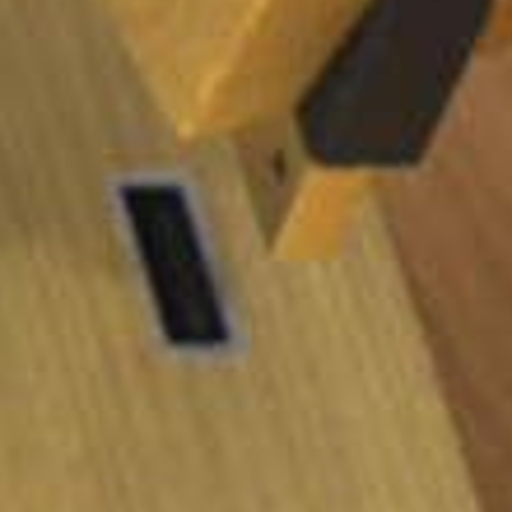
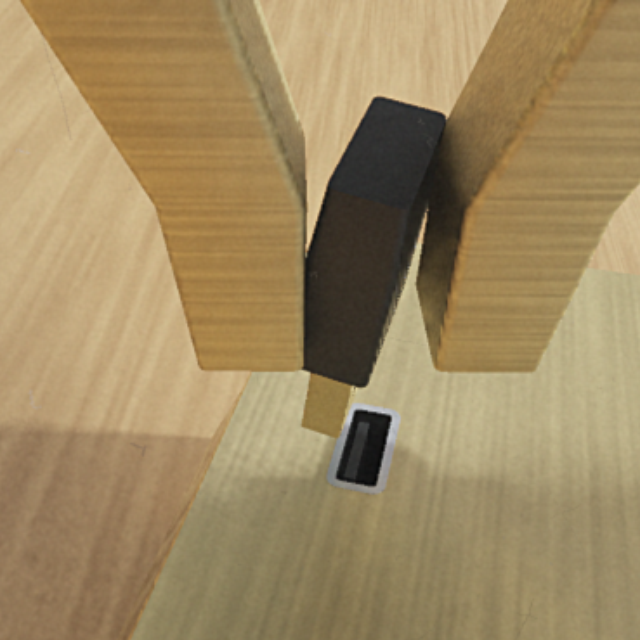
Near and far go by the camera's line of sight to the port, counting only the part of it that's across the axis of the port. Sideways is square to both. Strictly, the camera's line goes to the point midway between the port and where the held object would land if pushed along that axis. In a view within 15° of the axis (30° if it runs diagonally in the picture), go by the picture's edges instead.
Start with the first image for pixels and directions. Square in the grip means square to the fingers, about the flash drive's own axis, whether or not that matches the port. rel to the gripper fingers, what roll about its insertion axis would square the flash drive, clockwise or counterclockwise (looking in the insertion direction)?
counterclockwise

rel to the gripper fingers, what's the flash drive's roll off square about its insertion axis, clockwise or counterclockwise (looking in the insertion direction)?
clockwise

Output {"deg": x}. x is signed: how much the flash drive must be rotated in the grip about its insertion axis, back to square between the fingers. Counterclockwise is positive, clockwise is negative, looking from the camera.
{"deg": 19}

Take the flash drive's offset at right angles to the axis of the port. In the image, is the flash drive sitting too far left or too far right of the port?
Right

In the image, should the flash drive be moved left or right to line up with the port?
Left

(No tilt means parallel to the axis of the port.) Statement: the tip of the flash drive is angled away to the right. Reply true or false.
true

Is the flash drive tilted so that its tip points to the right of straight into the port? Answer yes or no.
yes

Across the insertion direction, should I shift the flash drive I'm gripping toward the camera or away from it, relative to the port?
I should shift it toward the camera.

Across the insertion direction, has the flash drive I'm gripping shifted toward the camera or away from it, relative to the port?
It has shifted away from the camera.

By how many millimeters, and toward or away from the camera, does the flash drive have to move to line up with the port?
3 mm toward the camera.

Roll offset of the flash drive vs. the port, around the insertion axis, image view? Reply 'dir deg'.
cw 4

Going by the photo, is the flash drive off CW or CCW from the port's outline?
It's off 4° CW.
